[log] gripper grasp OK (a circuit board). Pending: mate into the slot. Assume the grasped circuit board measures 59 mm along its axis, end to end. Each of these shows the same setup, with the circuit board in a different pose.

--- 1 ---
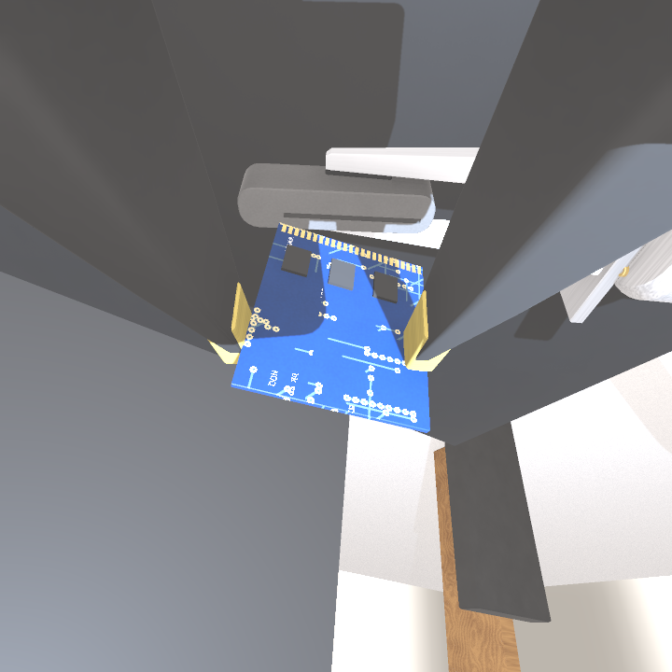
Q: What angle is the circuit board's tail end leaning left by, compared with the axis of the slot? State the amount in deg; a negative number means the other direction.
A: 4

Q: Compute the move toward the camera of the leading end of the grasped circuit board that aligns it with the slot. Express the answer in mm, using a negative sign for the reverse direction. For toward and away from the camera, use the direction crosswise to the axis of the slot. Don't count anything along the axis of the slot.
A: -3.3

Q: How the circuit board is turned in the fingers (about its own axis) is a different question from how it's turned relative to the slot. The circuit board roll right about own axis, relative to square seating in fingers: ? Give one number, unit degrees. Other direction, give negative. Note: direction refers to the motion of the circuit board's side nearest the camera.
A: 15

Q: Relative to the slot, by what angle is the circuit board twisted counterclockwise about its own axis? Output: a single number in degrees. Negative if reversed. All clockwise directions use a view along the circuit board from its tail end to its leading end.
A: -15

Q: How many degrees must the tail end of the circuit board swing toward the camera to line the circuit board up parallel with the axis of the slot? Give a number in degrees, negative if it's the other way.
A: 0
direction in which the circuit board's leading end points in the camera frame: [0.10, -0.79, 0.61]
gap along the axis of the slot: 19.6 mm

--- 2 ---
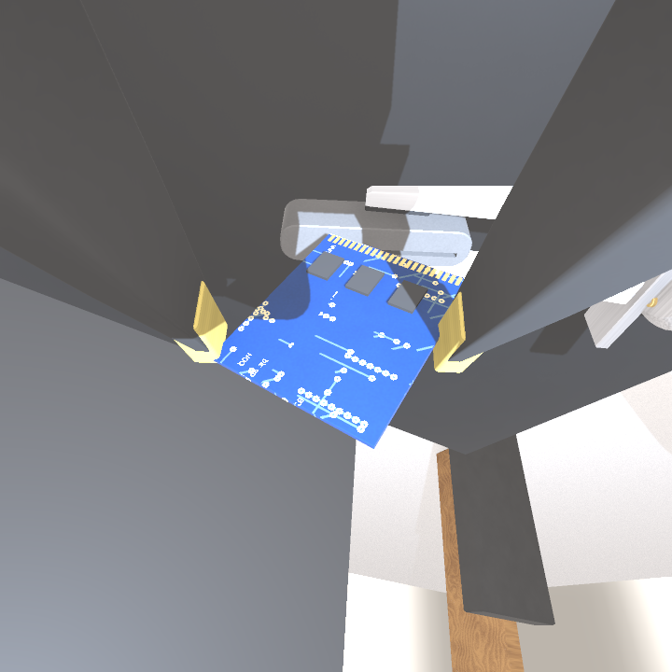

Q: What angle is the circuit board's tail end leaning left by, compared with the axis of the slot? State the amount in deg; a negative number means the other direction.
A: 30

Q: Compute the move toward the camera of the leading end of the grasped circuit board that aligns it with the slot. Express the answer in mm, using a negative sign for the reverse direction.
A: -14.6

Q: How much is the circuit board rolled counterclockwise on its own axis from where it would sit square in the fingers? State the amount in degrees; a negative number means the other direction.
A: 7

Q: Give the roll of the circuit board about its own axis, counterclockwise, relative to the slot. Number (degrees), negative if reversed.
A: 6
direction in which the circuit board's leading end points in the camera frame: [0.53, -0.68, 0.50]
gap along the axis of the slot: 19.0 mm

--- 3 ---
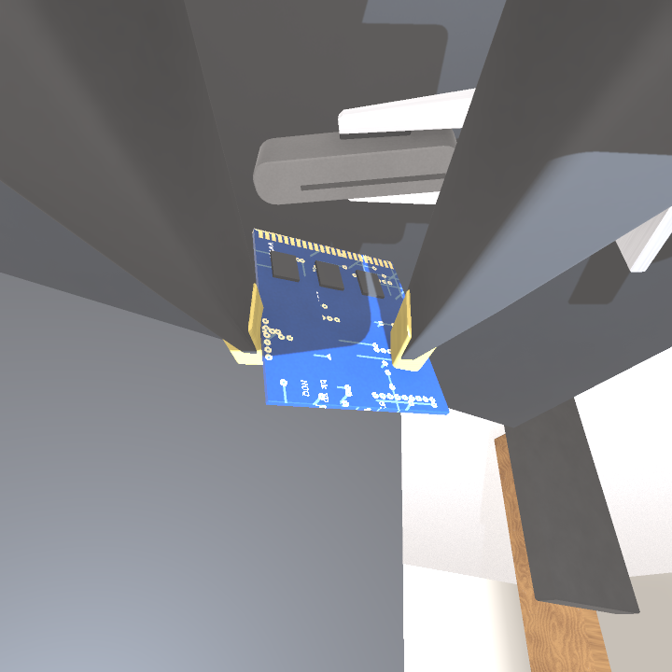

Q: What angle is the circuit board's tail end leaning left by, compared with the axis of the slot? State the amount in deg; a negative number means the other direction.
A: -11

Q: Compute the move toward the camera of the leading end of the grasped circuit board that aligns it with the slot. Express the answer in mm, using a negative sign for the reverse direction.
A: 8.6

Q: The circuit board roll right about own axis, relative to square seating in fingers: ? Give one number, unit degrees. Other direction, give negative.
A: 22

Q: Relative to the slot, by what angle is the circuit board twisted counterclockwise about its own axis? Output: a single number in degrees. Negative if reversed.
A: -31

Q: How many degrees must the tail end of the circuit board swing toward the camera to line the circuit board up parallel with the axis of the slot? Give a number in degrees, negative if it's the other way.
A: -1
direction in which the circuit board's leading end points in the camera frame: [-0.17, -0.78, 0.60]
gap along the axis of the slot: 23.5 mm

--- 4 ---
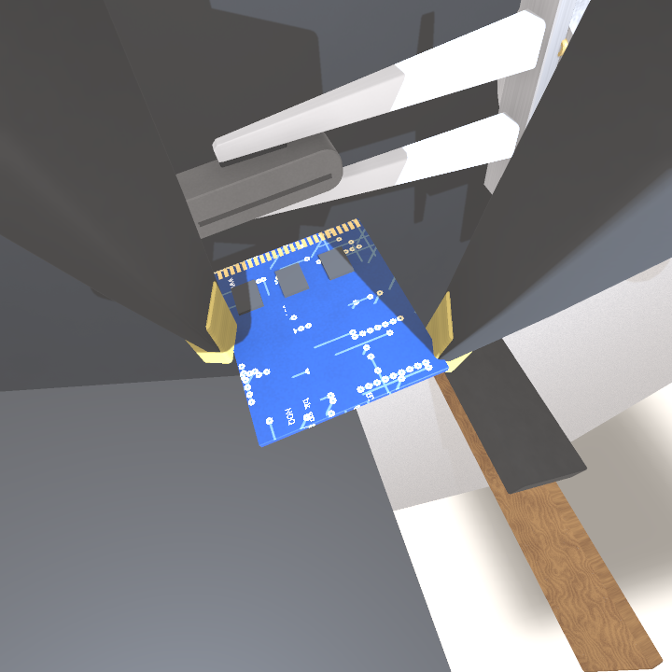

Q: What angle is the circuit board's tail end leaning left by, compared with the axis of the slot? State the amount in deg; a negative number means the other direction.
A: 0

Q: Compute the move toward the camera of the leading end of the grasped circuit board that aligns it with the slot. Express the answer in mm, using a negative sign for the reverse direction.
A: 0.0

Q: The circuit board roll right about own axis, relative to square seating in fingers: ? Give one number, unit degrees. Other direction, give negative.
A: -11

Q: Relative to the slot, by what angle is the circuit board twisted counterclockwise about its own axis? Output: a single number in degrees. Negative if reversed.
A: 0

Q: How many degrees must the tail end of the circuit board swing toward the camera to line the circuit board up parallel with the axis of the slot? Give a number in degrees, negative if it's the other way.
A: 0
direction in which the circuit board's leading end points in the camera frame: [-0.35, -0.77, 0.53]
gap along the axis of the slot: 24.8 mm

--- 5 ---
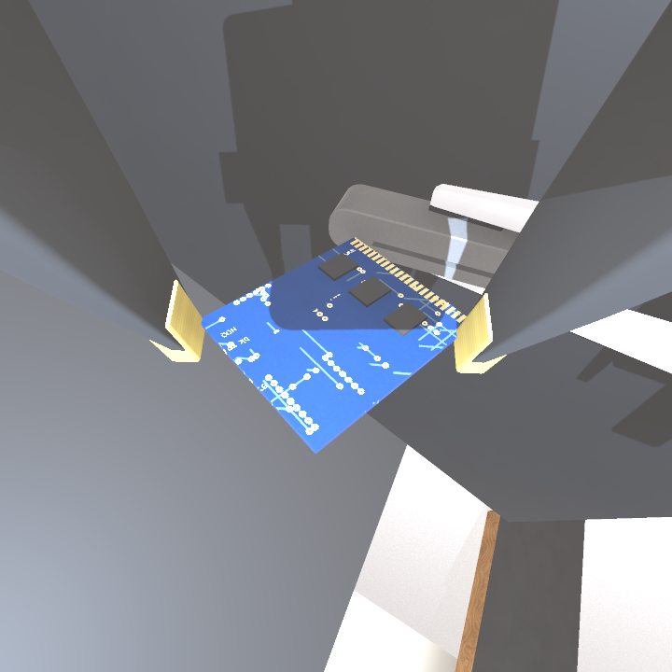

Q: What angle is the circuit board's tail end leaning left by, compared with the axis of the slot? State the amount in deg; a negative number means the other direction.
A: 27

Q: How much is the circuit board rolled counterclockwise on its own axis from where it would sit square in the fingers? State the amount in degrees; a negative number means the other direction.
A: -1

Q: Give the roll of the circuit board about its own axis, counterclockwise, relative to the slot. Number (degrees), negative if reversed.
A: 0

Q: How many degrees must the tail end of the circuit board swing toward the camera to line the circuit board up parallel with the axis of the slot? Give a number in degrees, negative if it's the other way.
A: 0
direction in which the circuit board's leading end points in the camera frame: [0.74, -0.49, 0.45]
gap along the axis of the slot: 11.3 mm

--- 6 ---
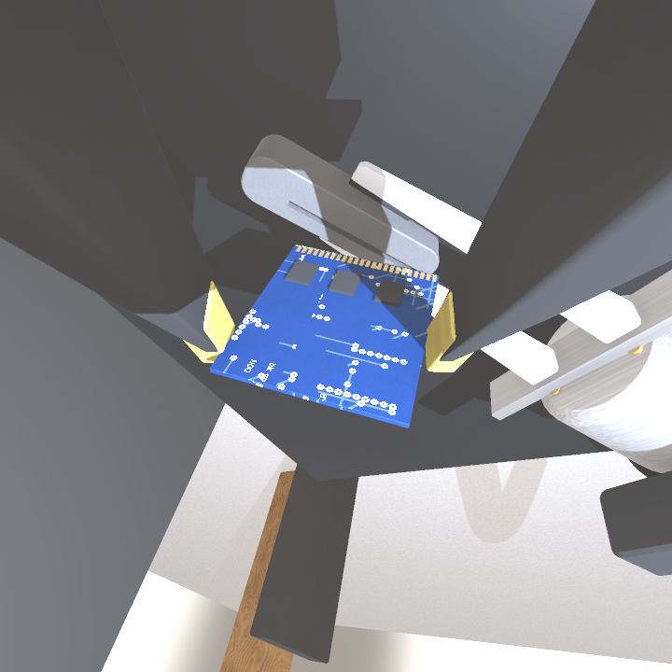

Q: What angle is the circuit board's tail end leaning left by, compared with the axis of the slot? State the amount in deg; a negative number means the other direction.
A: 9

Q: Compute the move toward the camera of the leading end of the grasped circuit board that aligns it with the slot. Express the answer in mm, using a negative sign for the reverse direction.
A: 4.7

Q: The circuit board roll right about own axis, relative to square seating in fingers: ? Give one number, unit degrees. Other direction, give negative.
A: 1

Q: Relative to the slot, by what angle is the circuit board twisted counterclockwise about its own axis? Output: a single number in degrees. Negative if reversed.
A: 25

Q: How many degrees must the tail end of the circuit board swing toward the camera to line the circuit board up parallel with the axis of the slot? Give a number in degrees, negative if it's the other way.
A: -4
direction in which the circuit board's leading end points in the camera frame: [0.29, -0.67, 0.69]
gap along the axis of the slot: 4.3 mm

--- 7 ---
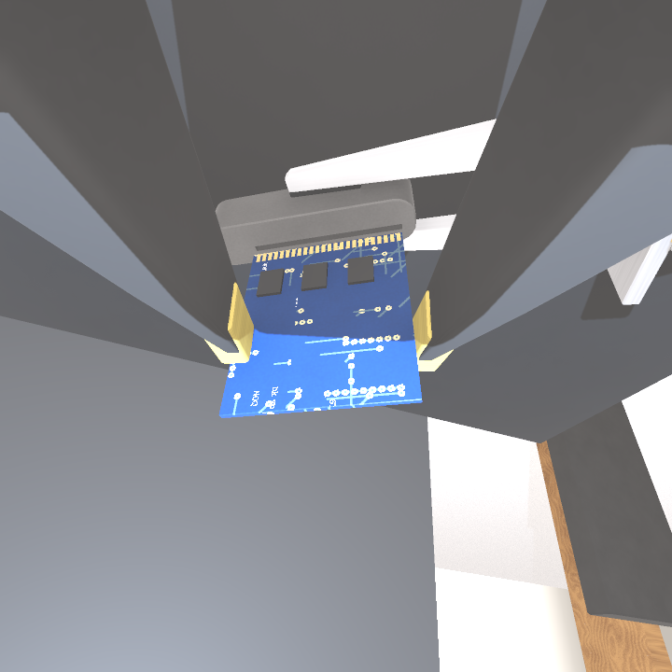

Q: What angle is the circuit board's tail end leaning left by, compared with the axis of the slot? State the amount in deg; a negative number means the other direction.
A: 0

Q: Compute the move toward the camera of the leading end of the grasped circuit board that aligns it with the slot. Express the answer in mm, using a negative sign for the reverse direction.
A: 0.0

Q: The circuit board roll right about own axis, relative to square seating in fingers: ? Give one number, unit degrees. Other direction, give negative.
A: -14

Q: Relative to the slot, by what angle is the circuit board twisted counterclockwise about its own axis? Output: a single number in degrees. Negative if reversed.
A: 0

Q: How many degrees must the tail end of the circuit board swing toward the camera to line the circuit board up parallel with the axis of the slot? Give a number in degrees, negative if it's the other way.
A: 0
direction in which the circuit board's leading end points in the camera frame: [0.02, -0.79, 0.61]
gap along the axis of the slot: 3.8 mm

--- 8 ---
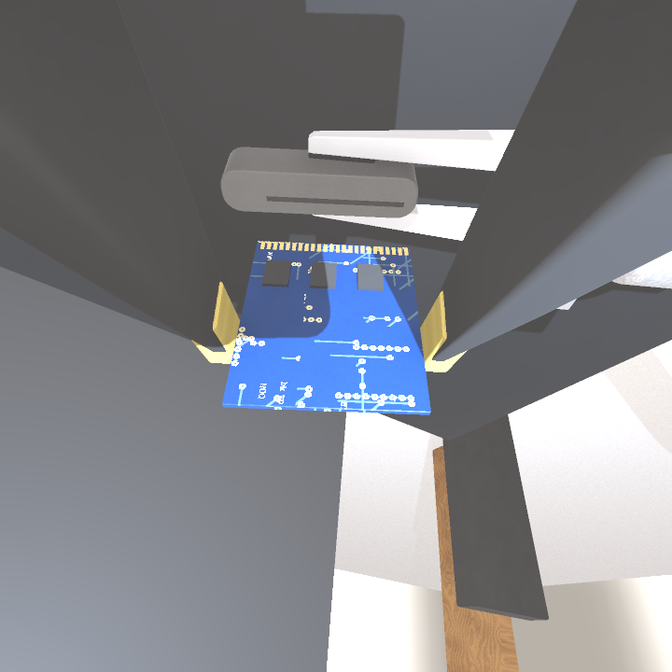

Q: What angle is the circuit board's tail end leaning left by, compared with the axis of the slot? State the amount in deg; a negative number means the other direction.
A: 0

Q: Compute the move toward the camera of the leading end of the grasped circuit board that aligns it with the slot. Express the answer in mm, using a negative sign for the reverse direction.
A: 0.0

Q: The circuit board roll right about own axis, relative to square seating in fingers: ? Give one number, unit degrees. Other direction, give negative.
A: 0

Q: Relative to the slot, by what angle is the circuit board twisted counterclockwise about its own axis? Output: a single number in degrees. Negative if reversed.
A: 0

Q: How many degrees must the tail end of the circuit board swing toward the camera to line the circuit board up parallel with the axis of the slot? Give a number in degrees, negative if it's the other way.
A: 0
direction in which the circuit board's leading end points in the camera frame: [0.02, -0.79, 0.61]
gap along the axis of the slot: 24.3 mm
